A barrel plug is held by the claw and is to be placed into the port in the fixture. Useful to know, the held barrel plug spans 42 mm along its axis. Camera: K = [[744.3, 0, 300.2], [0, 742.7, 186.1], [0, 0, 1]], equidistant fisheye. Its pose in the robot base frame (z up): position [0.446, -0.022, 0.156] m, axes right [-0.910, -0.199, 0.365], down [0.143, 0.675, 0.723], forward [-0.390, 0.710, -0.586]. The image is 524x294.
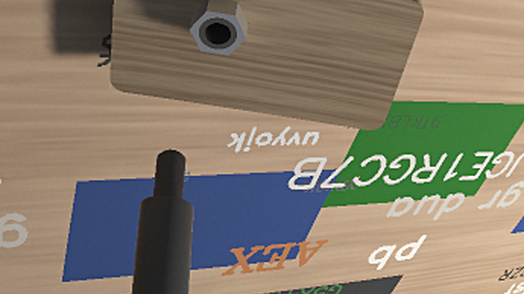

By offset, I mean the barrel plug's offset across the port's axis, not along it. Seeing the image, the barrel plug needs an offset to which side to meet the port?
The right
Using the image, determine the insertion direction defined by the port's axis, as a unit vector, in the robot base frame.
[-0.38, 0.00, -0.92]
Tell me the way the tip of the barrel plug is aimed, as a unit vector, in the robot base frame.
[-0.30, -0.28, -0.91]
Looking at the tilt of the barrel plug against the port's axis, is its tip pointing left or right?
Left
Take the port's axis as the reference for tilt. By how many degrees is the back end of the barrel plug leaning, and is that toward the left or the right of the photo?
4°, toward the right.
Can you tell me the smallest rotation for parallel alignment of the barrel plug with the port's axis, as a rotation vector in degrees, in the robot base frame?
[15, 4, -6]
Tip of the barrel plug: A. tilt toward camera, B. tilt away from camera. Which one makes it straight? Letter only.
B
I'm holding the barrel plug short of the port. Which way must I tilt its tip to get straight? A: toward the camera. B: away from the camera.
B
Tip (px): [171, 154]
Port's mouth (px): [217, 33]
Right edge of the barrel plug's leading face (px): [181, 155]
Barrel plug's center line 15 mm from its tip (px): [165, 227]
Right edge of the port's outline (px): [230, 36]
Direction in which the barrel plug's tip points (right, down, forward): [0.00, -0.89, 0.45]
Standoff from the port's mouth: 40.4 mm
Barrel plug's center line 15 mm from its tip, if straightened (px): [160, 214]
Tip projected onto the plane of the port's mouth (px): [196, 32]
